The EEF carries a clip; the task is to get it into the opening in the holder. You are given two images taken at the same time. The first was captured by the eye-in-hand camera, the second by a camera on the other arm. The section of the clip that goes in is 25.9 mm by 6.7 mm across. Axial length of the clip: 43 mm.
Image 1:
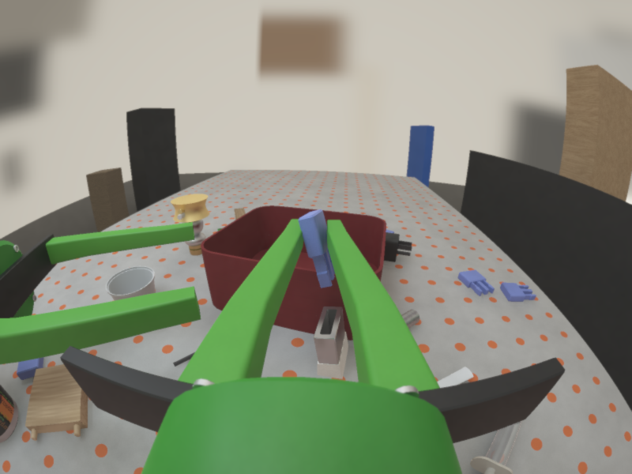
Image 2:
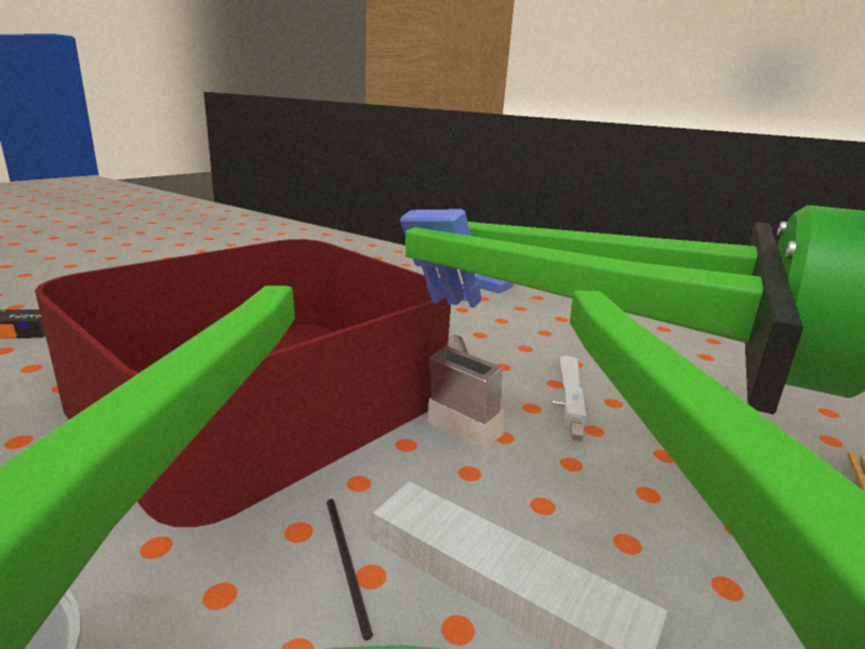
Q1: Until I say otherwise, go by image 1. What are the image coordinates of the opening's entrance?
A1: (328, 321)
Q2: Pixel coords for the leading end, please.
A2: (329, 279)
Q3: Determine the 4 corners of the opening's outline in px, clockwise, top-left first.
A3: (327, 309), (337, 309), (330, 334), (319, 334)
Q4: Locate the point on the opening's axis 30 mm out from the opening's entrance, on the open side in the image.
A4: (323, 283)
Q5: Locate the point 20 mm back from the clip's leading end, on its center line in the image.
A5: (320, 249)
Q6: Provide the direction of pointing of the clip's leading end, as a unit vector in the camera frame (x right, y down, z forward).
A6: [0.26, 0.95, 0.16]
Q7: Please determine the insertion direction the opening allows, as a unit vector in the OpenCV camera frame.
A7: [0.13, 0.92, 0.36]
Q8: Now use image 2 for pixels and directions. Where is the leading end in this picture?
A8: (456, 301)
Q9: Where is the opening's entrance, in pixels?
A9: (464, 362)
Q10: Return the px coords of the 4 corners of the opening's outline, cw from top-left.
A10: (438, 356), (447, 349), (492, 367), (483, 375)
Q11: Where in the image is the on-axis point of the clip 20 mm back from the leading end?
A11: (445, 262)
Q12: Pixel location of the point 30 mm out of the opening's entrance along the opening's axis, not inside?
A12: (464, 305)
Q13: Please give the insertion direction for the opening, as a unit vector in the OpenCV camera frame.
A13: [0.04, 0.87, 0.49]
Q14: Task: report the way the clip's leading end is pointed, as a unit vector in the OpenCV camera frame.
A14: [0.27, 0.82, 0.51]
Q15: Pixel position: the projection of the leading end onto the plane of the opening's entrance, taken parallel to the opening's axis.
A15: (458, 355)
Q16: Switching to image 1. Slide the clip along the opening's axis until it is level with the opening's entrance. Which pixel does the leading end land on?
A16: (333, 315)
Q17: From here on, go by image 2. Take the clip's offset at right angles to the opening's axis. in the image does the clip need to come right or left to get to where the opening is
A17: right
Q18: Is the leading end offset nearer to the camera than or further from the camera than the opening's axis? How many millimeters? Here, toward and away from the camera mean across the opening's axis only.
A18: 6 mm further
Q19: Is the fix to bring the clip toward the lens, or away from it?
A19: Toward the lens, 6 mm.
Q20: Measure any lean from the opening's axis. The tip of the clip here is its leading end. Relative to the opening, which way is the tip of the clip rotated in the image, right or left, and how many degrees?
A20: Right, 13.5 degrees
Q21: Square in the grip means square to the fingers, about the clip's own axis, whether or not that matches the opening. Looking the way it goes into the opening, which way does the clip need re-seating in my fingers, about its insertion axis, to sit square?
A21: Counterclockwise
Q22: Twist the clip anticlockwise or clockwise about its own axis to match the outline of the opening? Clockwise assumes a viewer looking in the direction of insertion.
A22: Clockwise
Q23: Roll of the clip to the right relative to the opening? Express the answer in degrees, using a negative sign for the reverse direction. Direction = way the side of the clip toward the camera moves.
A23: 3.1
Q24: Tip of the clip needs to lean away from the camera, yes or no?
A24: No
